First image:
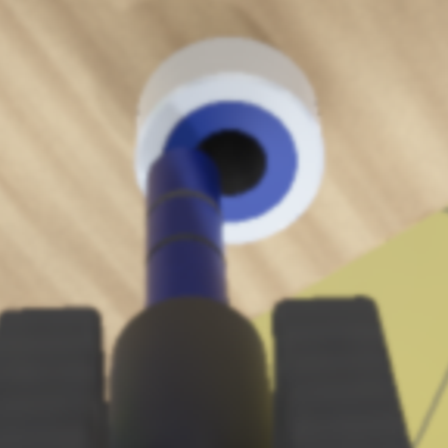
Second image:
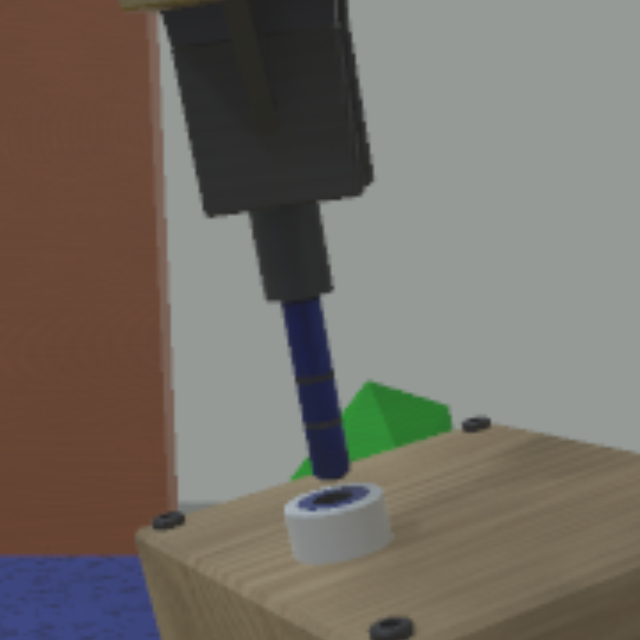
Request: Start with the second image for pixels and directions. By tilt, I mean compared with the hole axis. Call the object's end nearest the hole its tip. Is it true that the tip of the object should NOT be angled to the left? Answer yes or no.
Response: yes

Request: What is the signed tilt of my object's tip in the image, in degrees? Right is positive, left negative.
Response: -1.6°

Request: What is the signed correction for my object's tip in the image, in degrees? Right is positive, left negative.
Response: 1.6°

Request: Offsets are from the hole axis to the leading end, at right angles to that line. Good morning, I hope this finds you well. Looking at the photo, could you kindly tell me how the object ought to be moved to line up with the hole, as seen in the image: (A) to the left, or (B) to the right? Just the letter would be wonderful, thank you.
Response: A

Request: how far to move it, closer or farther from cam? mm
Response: closer, 4 mm

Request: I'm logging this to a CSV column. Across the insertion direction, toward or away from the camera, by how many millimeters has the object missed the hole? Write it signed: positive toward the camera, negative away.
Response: -4

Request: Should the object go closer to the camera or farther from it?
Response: Closer

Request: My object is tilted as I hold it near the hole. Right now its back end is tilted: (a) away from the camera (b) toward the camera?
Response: b
